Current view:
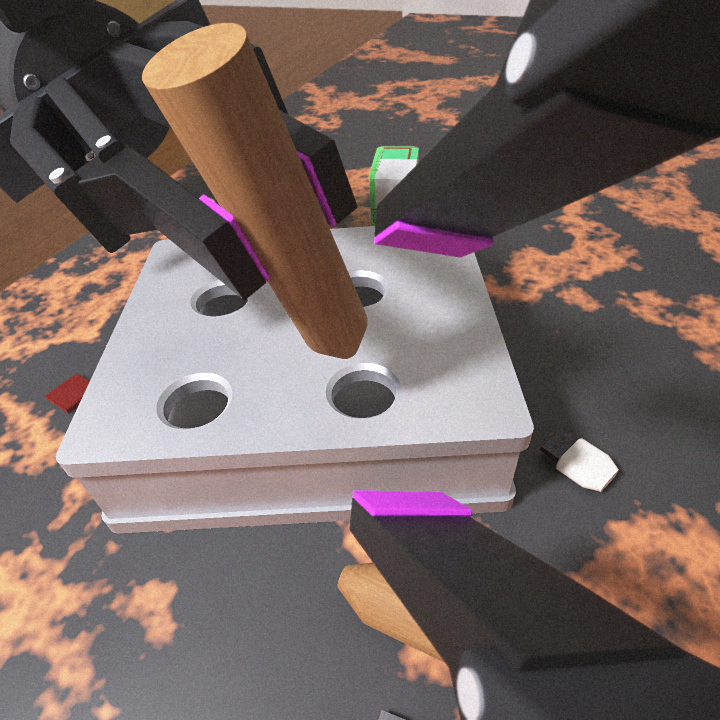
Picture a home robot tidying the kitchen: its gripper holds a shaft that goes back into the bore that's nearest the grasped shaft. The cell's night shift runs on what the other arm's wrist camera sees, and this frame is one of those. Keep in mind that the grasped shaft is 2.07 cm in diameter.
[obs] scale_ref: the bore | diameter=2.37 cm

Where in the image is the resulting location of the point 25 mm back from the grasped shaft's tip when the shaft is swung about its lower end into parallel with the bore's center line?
(340, 286)
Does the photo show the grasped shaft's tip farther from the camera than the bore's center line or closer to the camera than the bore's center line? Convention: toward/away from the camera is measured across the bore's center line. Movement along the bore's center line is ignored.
closer
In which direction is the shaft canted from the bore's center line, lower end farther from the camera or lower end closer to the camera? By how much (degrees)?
10.9 degrees farther
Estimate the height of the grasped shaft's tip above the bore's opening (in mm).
24
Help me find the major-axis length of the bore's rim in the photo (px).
65
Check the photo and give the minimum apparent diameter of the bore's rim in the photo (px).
47
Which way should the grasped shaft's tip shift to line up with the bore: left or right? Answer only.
right
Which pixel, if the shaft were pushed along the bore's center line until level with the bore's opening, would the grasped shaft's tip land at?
(351, 397)
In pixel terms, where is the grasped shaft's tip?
(346, 349)
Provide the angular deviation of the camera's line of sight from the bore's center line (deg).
42.8
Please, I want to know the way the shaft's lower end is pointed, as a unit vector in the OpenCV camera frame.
[0.27, 0.54, 0.80]
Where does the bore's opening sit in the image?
(363, 389)
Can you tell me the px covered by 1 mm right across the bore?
2.8
